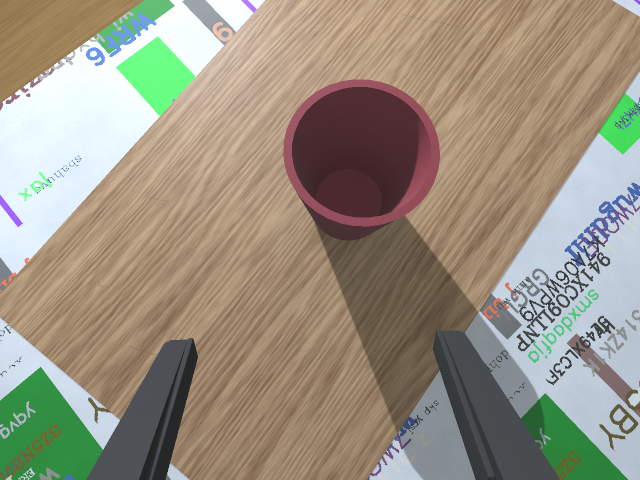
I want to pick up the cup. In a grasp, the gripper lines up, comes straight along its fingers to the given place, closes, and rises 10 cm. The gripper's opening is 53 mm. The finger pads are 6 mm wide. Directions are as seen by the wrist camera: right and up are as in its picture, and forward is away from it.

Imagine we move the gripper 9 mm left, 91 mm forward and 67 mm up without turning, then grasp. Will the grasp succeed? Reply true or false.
true

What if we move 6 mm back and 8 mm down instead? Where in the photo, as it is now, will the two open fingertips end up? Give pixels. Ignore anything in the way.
(187, 394) and (441, 385)

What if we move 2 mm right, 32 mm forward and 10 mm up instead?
(234, 285) and (411, 279)

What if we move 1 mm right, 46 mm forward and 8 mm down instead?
(240, 336) and (401, 331)
